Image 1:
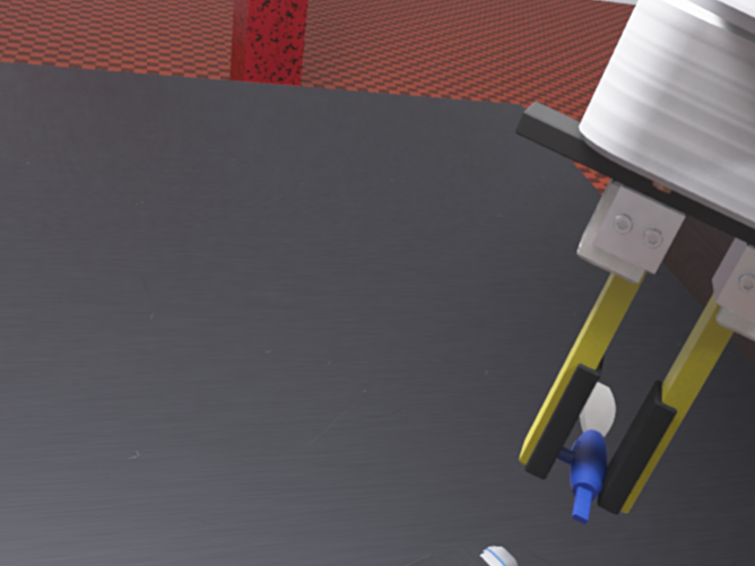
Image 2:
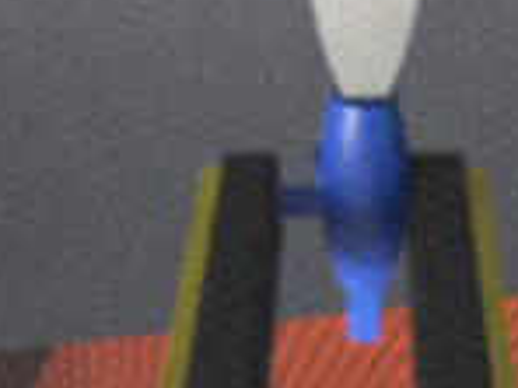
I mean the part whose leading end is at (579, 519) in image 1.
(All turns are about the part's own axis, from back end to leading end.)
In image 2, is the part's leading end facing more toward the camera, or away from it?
Away
